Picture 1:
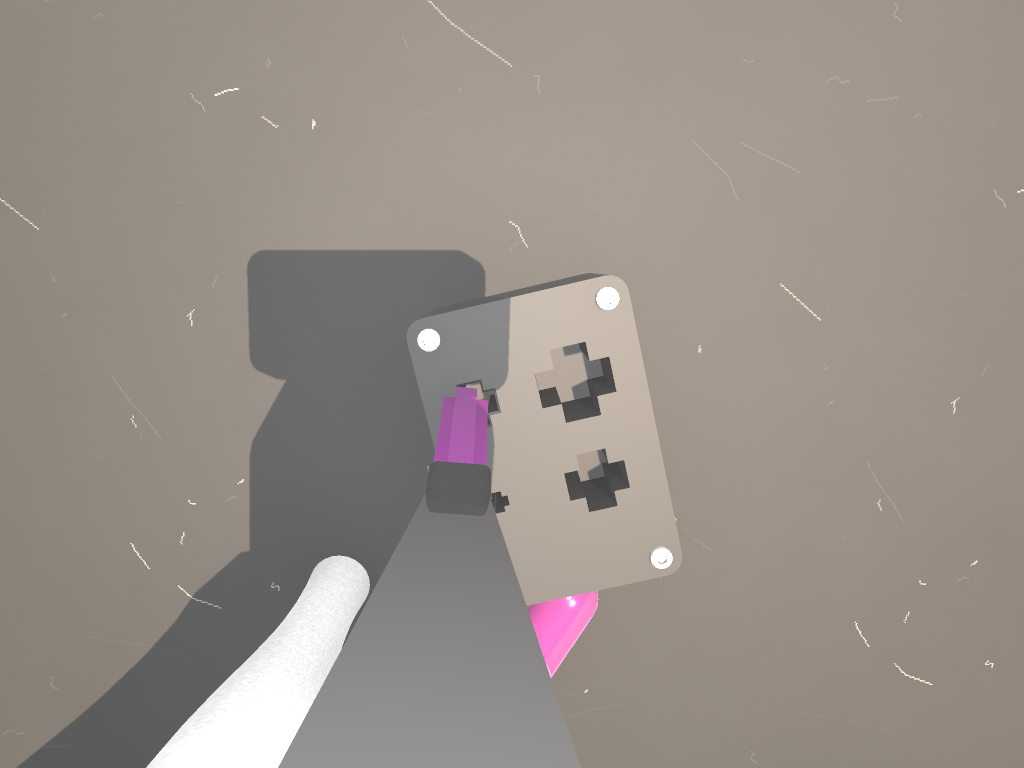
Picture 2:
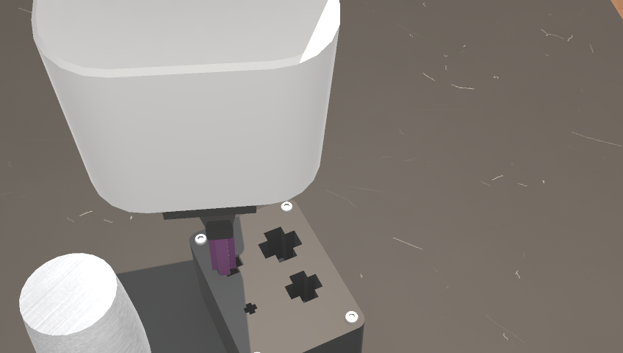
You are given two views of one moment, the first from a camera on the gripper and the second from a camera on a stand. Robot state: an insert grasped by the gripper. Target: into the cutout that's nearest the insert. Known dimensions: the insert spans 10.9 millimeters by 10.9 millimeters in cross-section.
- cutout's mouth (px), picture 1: (474, 405)
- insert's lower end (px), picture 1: (465, 407)
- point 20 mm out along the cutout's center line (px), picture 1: (469, 423)
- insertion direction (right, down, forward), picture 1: [0.00, -0.17, 0.99]
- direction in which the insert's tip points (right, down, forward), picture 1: [-0.03, -0.37, 0.93]
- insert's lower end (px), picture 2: (224, 264)
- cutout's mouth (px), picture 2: (228, 264)
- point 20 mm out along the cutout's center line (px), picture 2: (224, 238)
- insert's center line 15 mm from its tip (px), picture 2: (222, 250)
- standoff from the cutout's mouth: 1 mm
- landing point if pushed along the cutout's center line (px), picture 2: (224, 265)
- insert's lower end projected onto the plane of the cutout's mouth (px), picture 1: (465, 406)
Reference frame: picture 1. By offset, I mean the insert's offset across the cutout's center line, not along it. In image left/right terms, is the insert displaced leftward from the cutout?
Yes
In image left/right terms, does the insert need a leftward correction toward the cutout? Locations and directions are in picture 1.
No
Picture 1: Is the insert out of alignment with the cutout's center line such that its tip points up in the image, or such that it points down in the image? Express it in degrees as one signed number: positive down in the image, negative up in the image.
-11.6
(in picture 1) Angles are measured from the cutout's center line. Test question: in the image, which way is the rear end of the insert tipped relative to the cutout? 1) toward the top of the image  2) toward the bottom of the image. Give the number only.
2
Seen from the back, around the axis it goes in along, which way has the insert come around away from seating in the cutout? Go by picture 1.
Clockwise
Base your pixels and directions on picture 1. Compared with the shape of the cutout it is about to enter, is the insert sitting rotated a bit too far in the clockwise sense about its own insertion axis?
Yes
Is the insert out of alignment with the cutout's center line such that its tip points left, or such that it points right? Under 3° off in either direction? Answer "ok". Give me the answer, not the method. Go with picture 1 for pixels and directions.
ok
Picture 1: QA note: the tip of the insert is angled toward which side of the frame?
Left
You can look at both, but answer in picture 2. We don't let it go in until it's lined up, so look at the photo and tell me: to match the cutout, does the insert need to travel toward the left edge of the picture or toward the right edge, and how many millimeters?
Toward the right edge, 2 mm
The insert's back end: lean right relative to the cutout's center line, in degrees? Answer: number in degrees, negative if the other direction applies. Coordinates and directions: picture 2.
1.6
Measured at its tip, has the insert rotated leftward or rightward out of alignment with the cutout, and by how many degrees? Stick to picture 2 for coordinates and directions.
Leftward, 1.6°
